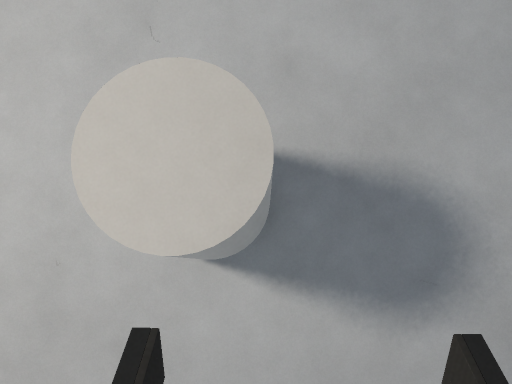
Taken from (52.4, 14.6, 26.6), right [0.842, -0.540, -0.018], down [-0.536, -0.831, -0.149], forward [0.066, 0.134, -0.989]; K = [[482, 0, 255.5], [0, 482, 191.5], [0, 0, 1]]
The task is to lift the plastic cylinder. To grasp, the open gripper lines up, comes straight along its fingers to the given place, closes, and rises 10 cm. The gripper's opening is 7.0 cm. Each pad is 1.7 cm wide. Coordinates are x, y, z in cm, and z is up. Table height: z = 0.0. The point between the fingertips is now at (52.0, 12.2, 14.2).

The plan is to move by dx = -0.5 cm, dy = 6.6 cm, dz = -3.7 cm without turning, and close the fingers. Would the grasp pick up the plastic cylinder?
Yes
